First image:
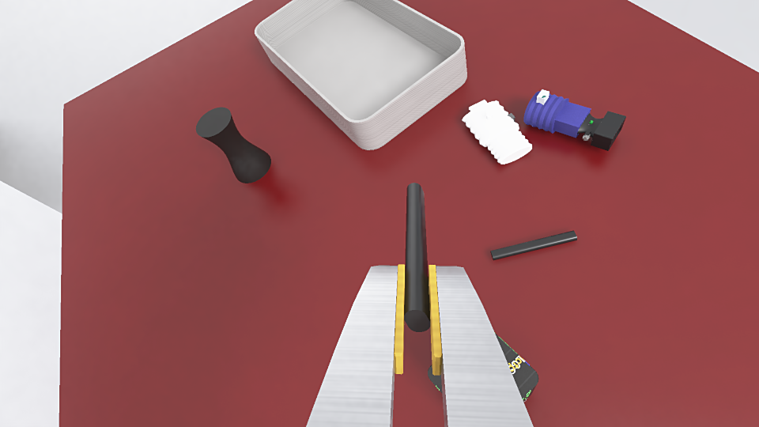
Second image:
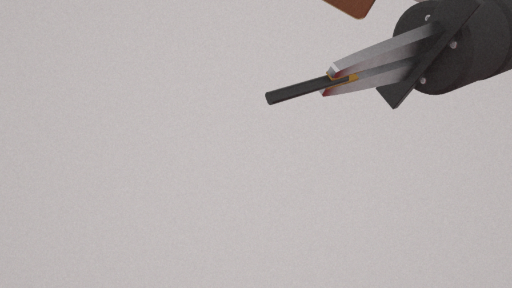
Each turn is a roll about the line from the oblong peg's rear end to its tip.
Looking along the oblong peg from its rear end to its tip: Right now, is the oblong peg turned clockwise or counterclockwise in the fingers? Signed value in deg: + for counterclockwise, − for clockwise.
22

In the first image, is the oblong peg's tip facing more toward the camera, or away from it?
away

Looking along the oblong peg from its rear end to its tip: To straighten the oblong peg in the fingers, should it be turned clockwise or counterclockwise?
clockwise
